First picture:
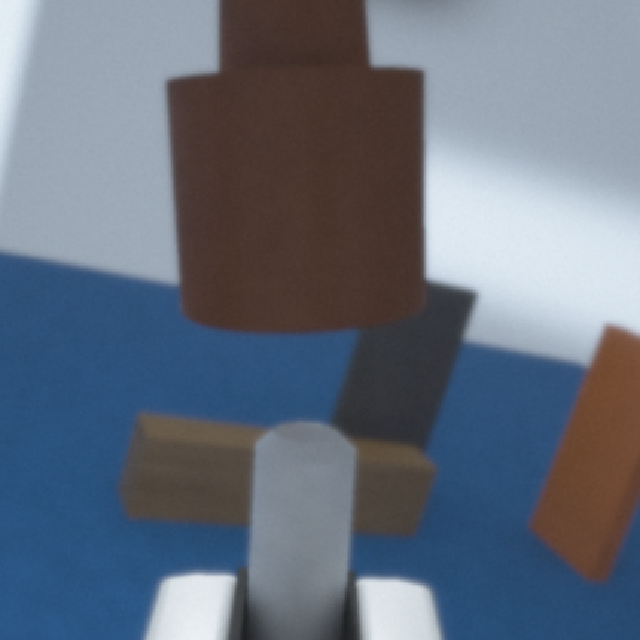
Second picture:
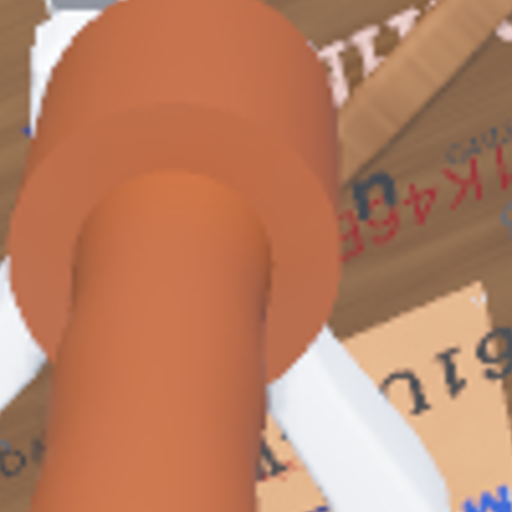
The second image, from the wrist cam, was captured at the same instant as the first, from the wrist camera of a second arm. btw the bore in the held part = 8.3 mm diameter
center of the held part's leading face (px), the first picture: (303, 305)
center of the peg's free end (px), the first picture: (306, 431)
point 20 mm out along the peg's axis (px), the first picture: (323, 175)
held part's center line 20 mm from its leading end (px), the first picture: (293, 51)
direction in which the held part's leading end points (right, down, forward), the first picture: [0.04, 0.98, 0.19]
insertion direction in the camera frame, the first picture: [-0.06, 0.99, 0.13]
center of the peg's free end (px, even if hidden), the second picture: (186, 137)
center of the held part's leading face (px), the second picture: (187, 135)
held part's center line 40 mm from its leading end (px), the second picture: (149, 473)
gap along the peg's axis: 9.5 mm
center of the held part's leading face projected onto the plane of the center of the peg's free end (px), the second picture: (179, 85)
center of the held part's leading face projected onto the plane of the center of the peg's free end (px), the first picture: (296, 418)
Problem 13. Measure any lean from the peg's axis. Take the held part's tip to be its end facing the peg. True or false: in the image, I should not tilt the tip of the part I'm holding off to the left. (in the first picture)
False
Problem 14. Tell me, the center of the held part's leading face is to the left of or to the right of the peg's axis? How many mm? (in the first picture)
left, 0.9 mm
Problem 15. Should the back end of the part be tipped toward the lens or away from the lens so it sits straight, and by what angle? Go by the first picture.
Away from the lens, 4°
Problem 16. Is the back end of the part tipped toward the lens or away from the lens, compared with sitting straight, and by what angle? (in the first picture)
Toward the lens, 4°
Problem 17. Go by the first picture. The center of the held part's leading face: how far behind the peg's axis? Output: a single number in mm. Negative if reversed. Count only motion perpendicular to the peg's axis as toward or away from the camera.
+3.7
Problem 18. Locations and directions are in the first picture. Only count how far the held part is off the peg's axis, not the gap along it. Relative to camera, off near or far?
Far
